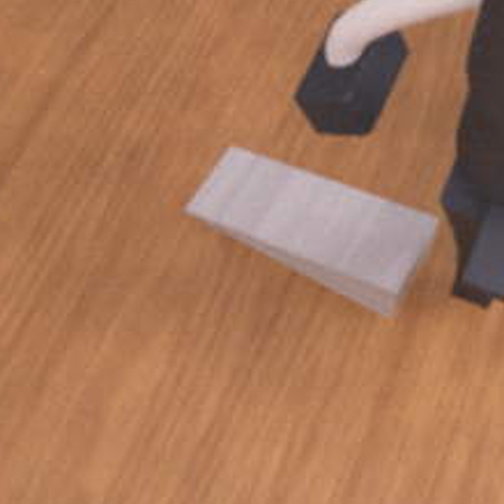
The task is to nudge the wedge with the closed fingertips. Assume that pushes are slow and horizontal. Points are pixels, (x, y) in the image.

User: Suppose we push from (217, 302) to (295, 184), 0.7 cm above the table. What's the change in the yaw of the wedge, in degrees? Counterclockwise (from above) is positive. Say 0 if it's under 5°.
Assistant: -43
